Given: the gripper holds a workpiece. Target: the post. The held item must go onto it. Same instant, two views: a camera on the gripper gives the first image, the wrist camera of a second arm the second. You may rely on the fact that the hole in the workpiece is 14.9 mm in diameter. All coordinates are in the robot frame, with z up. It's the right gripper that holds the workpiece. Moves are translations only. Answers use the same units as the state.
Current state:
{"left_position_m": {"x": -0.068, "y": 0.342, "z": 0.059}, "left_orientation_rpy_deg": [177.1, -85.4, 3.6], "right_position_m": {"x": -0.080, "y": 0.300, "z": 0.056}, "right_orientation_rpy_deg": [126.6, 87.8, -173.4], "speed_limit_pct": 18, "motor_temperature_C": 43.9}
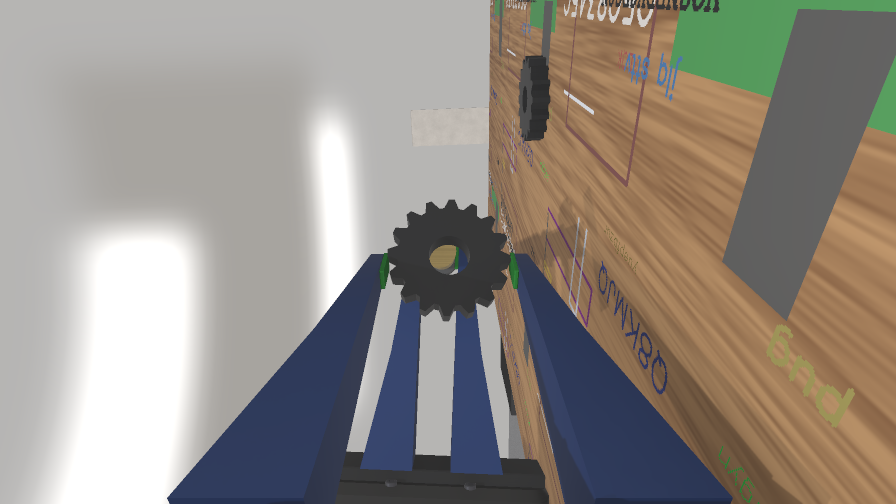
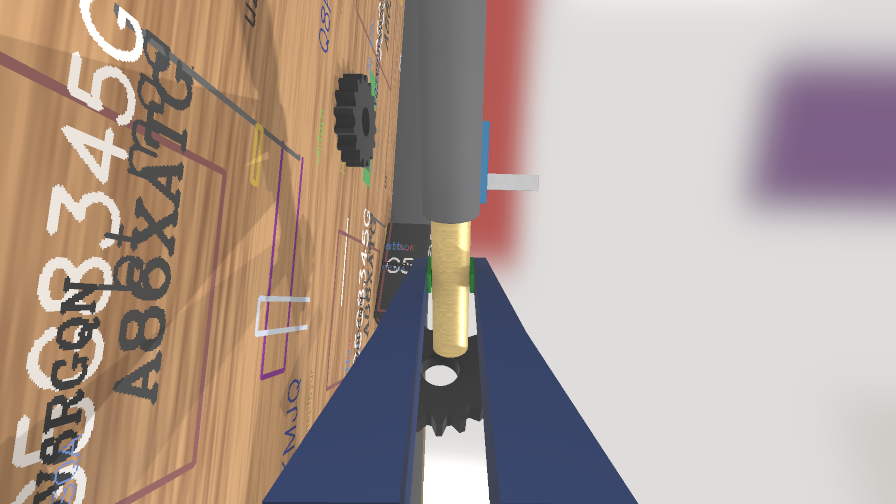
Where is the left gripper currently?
{"x": -0.068, "y": 0.342, "z": 0.059}
